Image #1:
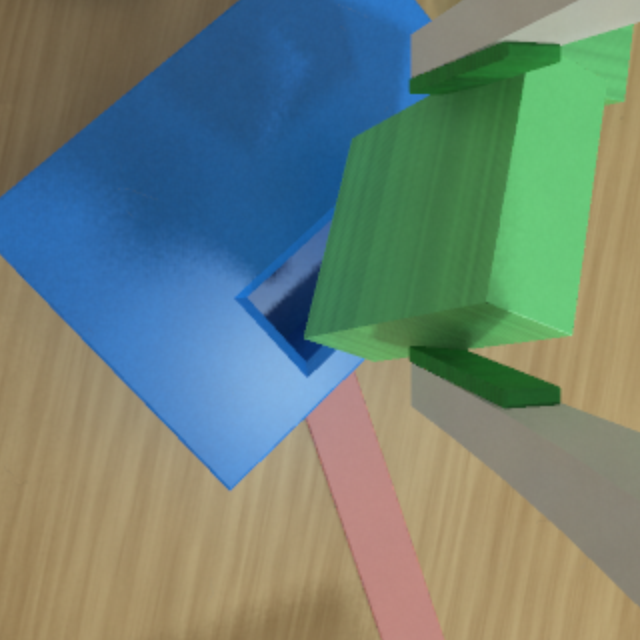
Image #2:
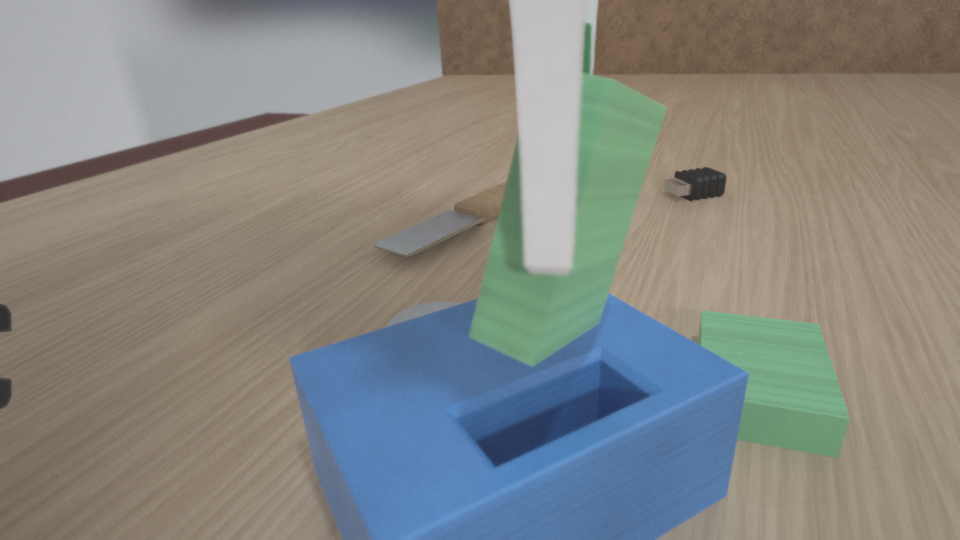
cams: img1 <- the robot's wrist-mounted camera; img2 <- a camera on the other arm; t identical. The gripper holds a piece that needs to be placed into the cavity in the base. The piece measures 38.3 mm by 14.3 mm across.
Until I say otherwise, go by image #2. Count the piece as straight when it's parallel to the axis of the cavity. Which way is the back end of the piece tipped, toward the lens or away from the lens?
Away from the lens
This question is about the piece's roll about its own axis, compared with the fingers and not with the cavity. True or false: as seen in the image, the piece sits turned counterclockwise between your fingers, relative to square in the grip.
False
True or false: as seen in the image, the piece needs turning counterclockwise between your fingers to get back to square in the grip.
True
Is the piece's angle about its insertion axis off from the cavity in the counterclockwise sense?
Yes.
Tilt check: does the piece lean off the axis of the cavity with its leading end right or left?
Left
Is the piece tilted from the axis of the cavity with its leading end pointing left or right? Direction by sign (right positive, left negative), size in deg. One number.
-15
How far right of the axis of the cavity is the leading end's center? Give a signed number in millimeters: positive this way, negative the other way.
-3
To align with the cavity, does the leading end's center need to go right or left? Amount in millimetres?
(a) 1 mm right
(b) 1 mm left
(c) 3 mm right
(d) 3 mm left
c
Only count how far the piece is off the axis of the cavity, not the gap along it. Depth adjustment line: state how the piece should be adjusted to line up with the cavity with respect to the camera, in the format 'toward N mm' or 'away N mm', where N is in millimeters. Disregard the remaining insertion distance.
toward 3 mm
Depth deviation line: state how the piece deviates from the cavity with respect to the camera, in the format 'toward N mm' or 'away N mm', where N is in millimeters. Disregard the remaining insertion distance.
away 3 mm
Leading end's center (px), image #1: [362, 247]
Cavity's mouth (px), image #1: [355, 258]
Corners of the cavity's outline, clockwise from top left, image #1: [248, 298], [402, 156], [456, 221], [308, 363]
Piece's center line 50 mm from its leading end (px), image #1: [543, 185]
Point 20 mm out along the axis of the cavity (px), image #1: [386, 265]
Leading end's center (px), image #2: [540, 329]
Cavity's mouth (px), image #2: [554, 399]
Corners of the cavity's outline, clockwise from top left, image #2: [454, 411], [600, 352], [651, 388], [495, 459]
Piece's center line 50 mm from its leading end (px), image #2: [606, 97]
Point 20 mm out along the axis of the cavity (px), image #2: [554, 323]
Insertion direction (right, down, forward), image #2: [0.05, 0.90, 0.43]
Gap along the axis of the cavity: 16 mm
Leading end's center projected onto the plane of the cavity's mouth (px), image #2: [541, 390]
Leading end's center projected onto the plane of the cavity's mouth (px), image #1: [339, 244]
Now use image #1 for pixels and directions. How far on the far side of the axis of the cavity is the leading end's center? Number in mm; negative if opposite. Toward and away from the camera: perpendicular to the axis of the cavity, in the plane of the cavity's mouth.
-4
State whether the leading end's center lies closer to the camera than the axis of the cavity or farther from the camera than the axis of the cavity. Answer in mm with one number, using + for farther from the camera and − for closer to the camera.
-4
